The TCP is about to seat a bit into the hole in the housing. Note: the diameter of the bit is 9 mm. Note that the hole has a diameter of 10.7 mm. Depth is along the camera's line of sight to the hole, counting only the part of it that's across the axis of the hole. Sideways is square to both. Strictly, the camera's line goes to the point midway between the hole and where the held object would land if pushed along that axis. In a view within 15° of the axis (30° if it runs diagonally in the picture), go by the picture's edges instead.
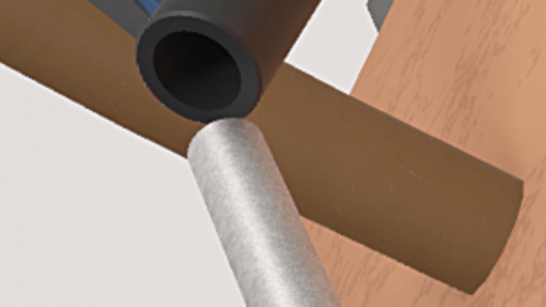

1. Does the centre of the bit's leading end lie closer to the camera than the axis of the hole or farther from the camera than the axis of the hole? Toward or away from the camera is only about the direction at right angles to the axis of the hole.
Farther
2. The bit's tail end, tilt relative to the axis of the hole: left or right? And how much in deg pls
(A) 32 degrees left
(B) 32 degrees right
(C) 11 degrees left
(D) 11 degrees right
B
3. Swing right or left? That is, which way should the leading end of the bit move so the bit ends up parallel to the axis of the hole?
Right
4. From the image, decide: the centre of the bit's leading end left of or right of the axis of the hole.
Right
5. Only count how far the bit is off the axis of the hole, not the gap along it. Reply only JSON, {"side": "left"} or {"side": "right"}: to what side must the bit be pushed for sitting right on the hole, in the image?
{"side": "left"}
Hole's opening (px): (196,71)
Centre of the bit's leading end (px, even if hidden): (223,144)
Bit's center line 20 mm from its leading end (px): (273,260)
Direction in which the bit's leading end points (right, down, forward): [-0.35, -0.66, 0.67]
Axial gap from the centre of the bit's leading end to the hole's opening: 2.2 mm
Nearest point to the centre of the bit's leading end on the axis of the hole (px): (189,82)
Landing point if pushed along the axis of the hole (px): (231,133)
